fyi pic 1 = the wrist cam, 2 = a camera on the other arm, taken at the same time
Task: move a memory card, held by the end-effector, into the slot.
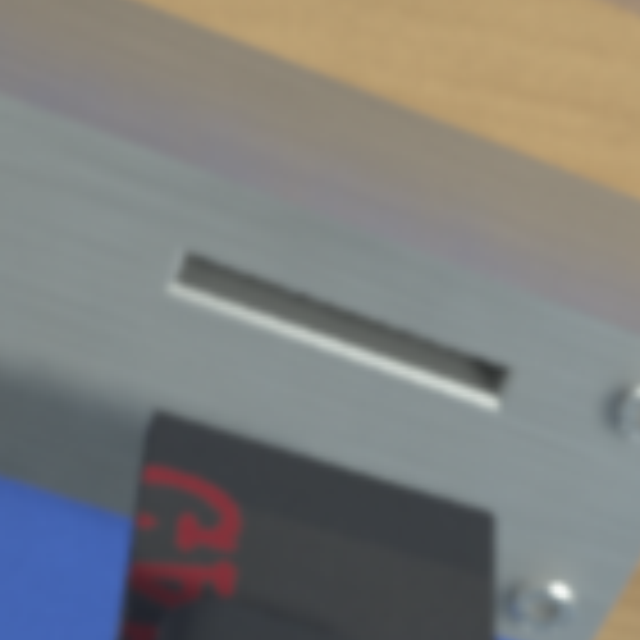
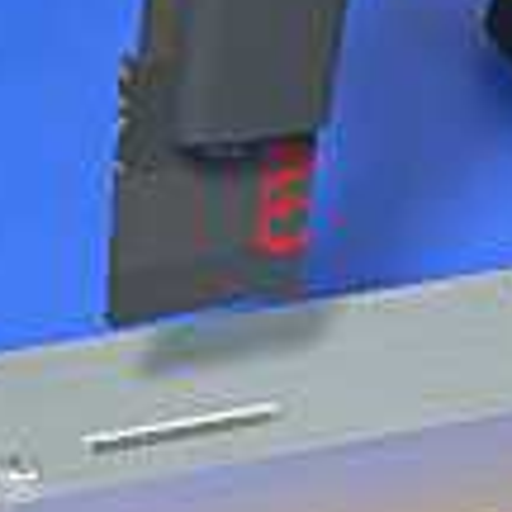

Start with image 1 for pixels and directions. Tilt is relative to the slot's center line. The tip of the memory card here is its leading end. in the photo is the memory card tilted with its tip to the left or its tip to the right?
left
